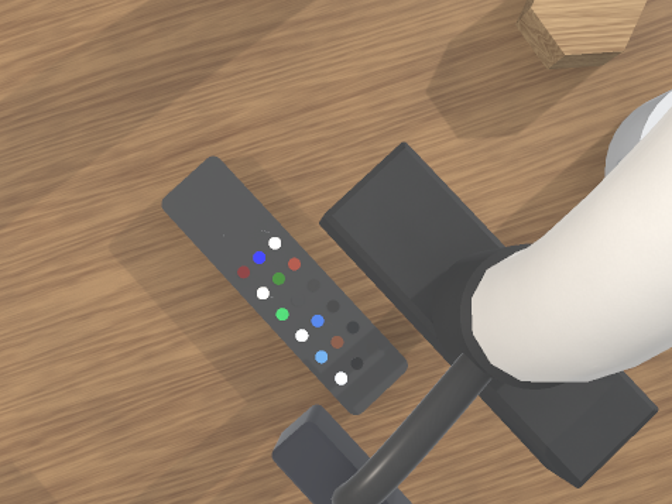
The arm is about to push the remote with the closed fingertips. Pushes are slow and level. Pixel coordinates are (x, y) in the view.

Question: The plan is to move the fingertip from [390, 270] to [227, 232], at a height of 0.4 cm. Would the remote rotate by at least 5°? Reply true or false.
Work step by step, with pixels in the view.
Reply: In the view, it goes mostly left.
The center of mass is at [283, 284].
The push's line passes above the center of mass.
Pushing left, above the center of mass, turns it counterclockwise.
Answer: true
